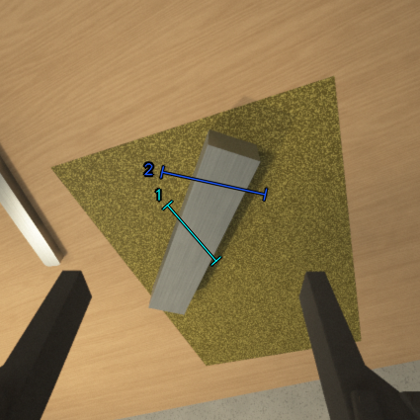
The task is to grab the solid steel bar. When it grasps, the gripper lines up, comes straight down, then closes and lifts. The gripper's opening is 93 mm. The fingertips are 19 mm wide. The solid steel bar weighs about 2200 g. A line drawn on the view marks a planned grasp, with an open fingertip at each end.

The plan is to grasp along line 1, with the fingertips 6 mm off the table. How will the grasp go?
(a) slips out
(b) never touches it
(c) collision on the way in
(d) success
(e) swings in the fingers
a
